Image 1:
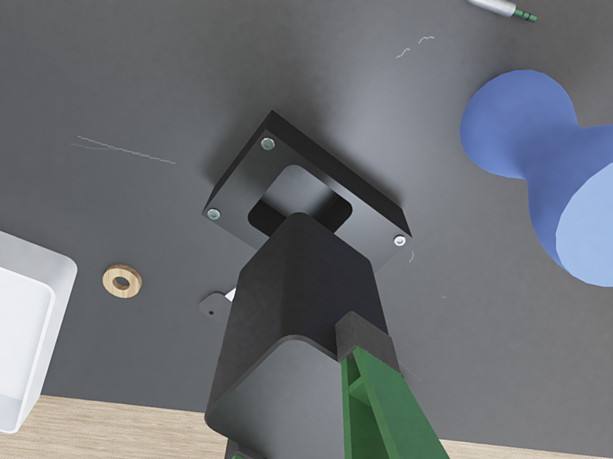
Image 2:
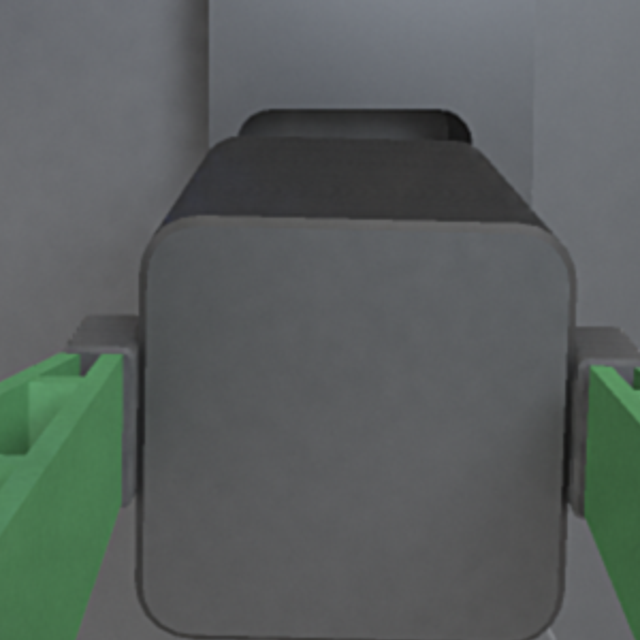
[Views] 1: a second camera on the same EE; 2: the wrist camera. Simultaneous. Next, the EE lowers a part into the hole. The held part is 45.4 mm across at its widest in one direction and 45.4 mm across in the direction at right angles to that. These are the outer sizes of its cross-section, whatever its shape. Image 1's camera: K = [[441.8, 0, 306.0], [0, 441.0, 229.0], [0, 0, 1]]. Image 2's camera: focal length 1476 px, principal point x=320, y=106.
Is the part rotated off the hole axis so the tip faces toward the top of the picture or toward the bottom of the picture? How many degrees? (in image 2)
1° up
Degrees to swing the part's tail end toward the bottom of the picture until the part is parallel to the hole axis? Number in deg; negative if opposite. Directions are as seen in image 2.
-1
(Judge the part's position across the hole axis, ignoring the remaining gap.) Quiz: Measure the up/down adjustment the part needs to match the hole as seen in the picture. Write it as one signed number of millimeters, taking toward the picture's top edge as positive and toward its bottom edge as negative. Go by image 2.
-0.7 mm
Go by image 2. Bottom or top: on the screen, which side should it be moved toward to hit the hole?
bottom
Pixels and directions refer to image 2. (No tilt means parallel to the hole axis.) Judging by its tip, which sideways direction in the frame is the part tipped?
Right
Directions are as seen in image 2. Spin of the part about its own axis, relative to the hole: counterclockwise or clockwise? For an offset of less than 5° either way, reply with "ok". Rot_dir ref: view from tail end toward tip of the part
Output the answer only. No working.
ok
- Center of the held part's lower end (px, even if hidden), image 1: x=305, y=270
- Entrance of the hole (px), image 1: x=299, y=214
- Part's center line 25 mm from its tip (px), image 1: x=304, y=305
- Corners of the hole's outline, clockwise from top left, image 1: x=291, y=159, x=357, y=208, x=306, y=261, x=242, y=219
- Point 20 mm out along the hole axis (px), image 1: x=298, y=232
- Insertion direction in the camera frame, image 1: [0.02, -0.51, 0.86]
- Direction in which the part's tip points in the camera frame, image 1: [0.00, -0.46, 0.89]
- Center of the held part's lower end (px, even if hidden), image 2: x=344, y=281
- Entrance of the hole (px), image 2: x=354, y=226
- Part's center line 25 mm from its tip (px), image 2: x=346, y=318
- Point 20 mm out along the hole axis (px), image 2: x=362, y=243
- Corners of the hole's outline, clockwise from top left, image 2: x=235, y=108, x=473, y=108, x=470, y=342, x=236, y=344
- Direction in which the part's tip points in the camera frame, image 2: [0.00, -0.09, 1.00]
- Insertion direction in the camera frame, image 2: [-0.05, -0.07, 1.00]
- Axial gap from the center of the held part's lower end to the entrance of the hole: 61.4 mm
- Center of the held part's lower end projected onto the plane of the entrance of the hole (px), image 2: x=323, y=223
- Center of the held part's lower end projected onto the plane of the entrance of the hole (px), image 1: x=307, y=207
